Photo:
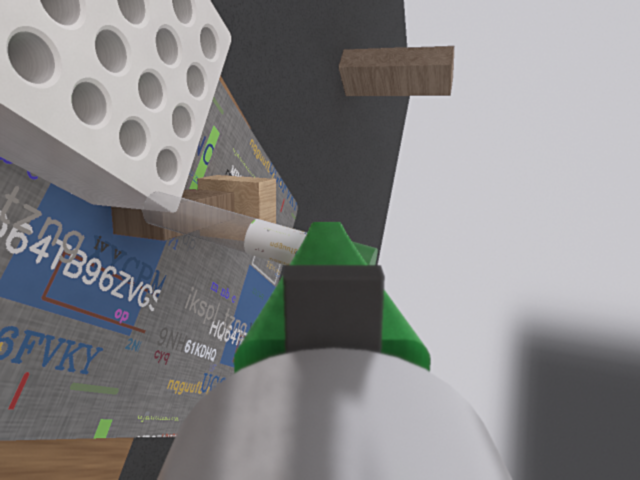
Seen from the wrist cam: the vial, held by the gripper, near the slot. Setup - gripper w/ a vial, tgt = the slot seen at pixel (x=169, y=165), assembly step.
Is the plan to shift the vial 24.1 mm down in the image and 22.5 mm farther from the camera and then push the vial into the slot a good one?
Not yet. That move goes the wrong way. Swing the vial's back end 9° up in the image and 3° closer to the camera, pivoting on its leading end. Shift the vial 24.1 mm up in the image and 22.5 mm farther from the camera. Then push it straight in.
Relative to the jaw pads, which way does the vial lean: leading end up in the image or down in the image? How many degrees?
Up, 10°
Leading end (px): [153, 207]
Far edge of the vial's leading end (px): [163, 207]
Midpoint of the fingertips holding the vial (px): [326, 253]
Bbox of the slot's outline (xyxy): [158, 149, 180, 181]
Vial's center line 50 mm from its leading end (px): [235, 231]
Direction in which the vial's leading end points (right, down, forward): [-0.93, -0.26, 0.25]
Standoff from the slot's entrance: 8.9 mm
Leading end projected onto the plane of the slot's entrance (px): [140, 205]
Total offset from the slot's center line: 33.0 mm
